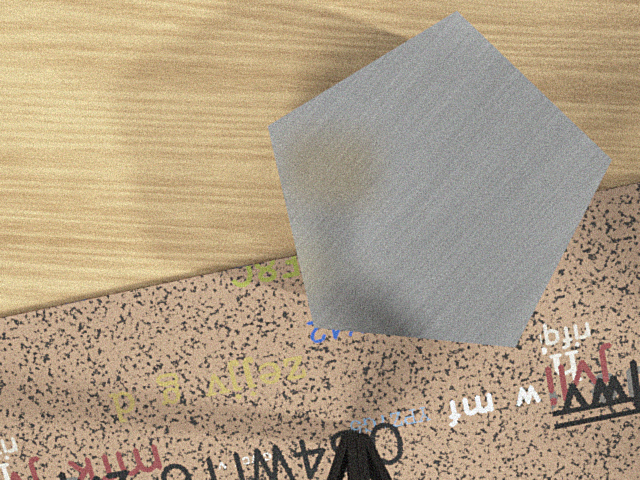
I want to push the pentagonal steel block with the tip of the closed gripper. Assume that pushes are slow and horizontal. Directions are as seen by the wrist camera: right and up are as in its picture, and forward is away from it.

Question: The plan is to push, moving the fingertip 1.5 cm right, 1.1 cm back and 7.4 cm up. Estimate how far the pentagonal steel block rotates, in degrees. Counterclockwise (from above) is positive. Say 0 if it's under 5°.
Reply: 0

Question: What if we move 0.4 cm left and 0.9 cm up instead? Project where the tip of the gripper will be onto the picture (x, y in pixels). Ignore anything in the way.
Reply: [342, 415]
